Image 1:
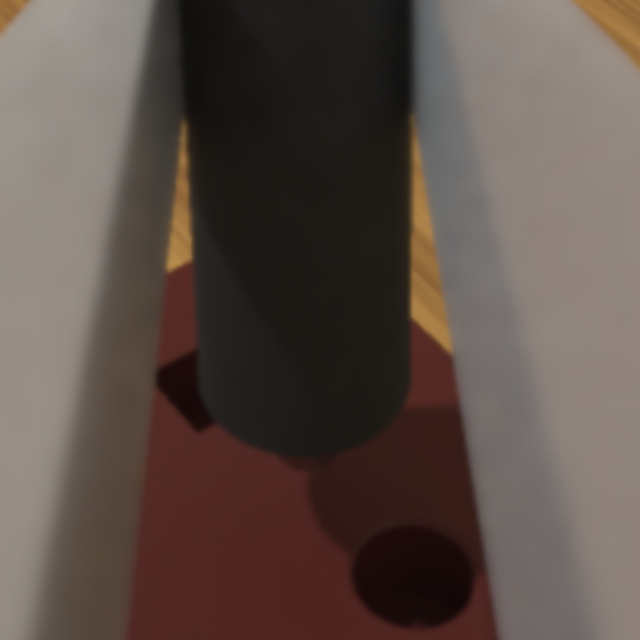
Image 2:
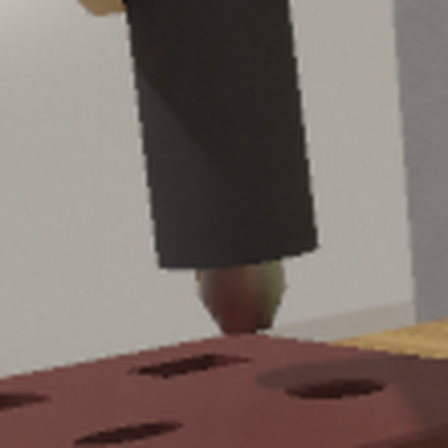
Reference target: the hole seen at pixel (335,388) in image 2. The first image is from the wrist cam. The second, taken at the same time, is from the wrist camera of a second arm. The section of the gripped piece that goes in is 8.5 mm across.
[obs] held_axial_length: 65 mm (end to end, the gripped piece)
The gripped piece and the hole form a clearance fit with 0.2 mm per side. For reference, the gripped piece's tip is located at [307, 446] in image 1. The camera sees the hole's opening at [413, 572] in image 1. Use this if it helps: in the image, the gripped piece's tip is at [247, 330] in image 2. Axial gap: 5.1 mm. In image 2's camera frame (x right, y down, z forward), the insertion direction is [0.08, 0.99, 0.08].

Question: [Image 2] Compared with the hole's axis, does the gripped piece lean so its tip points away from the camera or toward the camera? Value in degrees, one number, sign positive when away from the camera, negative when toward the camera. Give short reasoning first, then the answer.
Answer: If it were straight, the gripped piece would be seen about 81° from end-on
It's seen about 81° from end-on
Its top leans 81 - 81 = 0°
Answer: 0
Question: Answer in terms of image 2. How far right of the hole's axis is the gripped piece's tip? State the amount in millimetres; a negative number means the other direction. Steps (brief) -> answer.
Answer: Tip at [247, 330], hole at [335, 388]
Gap along the axis ≈ 5.1 mm
Pushed straight in, it lands at [251, 382]
Its miss has a component of 83.8 px left
Scale that way ≈ 10.55 px/mm
Offset = 83.8 / 10.55 = 7.9 mm
Answer: -7.9
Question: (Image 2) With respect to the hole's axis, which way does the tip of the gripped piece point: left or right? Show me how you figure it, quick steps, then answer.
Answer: Tip at [247, 330]
20 mm back along its center line: [222, 124]
If it were straight, that would be at [230, 123]
The difference has a component of 8.8 px left
At about 10.46 px/mm, that's 8.8 / 10.46 = 0.8 mm
Its top leans asin(0.8 / 20) = 2° that way, so its tip points right
Answer: Right
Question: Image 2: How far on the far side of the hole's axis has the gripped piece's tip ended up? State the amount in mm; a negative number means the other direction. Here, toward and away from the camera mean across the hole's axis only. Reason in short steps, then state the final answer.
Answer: Image 2: tip at [247, 330], hole at [335, 388]
Image 1: tip at [307, 446], hole at [413, 572]
Let g be the gap along the axis, d the offset away from image 2's camera, and s the offset to the right in image 2
s ≈ -7.9 mm
In image 2 it looks 6.2 mm out along the axis: 0.98 g + 0.18 d = 6.2
In image 1 it looks 7.7 mm out along the axis: 0.65 g + 0.76 d + 0.07 s = 7.7
Solving: g = 5.1 mm, d = 6.5 mm
Answer: 6.5
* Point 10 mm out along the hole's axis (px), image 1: [420, 470]
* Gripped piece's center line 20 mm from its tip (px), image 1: [301, 236]
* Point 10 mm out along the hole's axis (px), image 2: [327, 282]
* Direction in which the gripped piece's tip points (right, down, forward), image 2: [0.12, 0.99, 0.08]
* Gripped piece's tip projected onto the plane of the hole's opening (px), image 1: [305, 495]
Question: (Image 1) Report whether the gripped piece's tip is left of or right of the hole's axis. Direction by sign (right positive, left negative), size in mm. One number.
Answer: -8.3
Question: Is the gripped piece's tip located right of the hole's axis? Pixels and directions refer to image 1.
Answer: No
